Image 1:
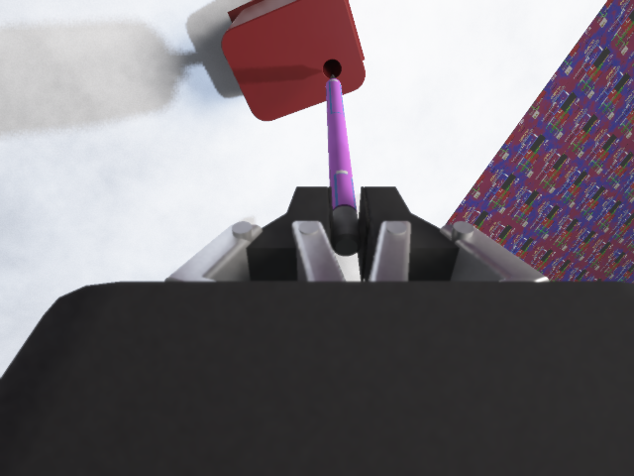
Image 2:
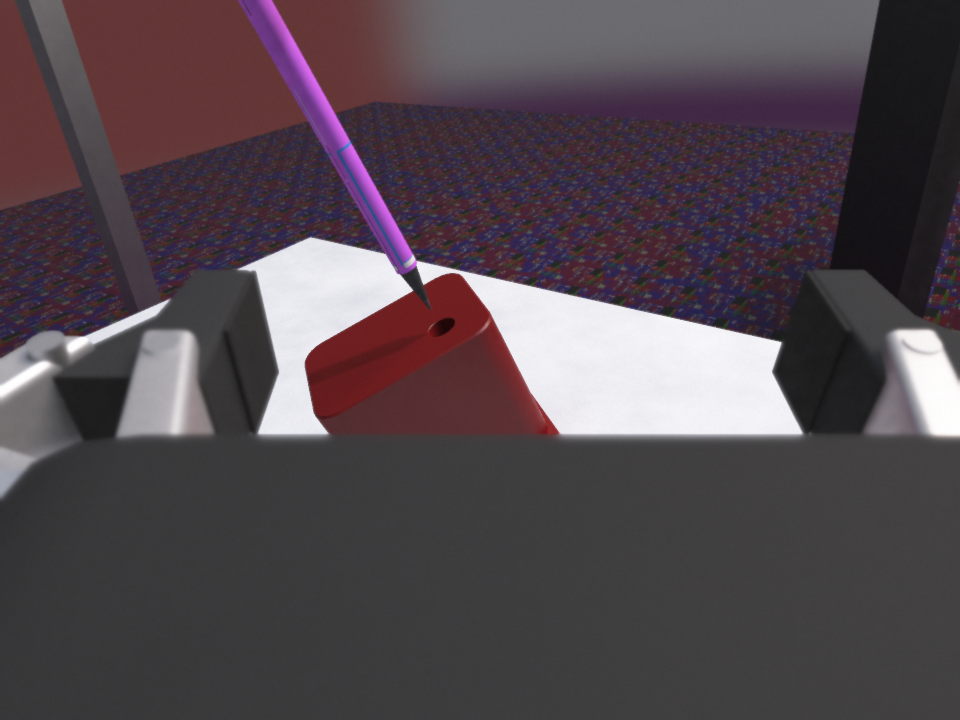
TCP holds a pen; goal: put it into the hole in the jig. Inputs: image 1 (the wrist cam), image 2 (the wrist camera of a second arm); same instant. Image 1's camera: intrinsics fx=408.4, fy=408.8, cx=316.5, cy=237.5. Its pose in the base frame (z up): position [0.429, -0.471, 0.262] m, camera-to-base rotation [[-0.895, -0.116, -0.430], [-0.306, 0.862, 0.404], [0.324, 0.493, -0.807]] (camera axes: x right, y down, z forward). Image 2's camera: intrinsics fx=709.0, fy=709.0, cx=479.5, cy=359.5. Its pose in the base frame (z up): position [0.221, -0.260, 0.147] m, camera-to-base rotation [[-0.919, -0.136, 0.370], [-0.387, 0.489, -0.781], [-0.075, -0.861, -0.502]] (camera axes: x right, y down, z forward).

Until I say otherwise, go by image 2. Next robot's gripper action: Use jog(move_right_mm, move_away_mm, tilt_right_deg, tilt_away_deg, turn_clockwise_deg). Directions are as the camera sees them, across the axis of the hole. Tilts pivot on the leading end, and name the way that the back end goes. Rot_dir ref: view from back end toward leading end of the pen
jog(0.2, 0.6, 0, 0, 0)
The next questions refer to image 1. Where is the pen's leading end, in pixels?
[332, 75]
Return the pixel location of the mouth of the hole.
[332, 69]
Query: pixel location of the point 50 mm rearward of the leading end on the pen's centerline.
[335, 108]
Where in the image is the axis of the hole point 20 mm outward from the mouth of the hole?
[333, 80]
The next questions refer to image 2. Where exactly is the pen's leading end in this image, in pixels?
[430, 309]
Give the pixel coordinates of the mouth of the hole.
[441, 327]
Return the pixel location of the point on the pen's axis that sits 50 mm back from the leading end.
[361, 188]
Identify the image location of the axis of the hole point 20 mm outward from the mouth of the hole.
[416, 283]
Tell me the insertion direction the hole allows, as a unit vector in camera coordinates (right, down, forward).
[0.40, 0.74, 0.55]
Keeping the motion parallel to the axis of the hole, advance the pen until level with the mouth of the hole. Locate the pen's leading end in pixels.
[441, 328]
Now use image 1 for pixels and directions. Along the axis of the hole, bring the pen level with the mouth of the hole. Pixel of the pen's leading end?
[331, 70]
